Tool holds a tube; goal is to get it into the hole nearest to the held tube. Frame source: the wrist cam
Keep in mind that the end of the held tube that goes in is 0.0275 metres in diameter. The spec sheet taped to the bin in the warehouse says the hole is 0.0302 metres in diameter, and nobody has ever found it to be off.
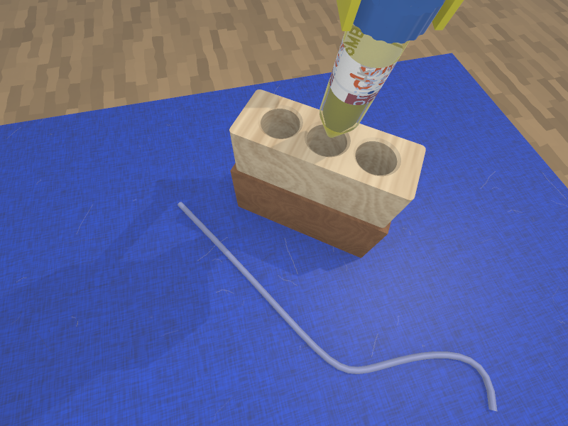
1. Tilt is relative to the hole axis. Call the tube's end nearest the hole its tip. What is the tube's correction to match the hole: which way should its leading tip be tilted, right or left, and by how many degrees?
Right, 4 degrees

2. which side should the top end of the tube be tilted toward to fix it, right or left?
left

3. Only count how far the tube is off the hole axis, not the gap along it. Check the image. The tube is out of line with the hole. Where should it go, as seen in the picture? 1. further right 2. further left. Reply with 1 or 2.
2

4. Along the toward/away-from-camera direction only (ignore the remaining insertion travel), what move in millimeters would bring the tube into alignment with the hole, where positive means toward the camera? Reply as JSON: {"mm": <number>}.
{"mm": 3.6}

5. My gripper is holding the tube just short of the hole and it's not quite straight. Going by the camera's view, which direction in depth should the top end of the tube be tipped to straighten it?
Away from the camera
